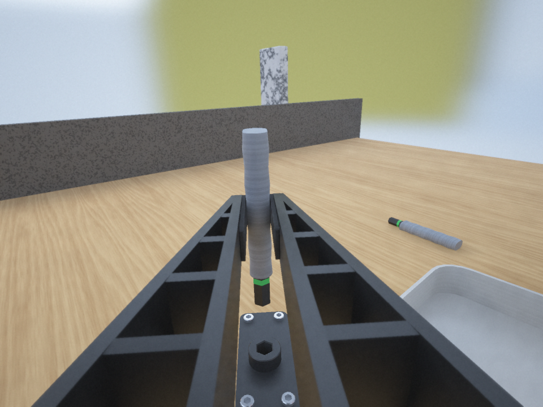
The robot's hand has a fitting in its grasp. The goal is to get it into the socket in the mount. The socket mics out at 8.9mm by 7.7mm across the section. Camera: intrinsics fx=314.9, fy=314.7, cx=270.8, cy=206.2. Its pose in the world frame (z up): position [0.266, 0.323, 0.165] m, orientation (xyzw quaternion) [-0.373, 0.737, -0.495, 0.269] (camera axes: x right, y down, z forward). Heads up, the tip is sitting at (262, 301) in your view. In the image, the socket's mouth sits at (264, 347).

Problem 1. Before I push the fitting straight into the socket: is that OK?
Yes. It's lined up and straight, so guide it straight in.
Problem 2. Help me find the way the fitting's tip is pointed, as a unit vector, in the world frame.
[0.00, 0.00, -1.00]
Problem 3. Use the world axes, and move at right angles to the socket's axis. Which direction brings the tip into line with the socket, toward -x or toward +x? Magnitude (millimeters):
0.0 mm
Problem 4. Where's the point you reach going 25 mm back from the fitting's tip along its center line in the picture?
(260, 256)
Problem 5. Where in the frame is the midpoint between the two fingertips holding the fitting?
(258, 206)
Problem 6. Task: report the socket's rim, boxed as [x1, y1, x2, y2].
[257, 341, 272, 354]
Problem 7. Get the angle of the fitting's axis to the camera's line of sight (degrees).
52°
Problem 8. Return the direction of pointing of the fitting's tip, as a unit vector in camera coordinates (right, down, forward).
[0.03, 0.93, 0.36]
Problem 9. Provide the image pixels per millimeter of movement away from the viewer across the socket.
1.5
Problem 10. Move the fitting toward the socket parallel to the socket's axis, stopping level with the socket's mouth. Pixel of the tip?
(264, 347)
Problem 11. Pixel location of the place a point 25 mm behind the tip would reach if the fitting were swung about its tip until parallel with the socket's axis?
(260, 256)
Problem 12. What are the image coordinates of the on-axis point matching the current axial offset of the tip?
(262, 301)
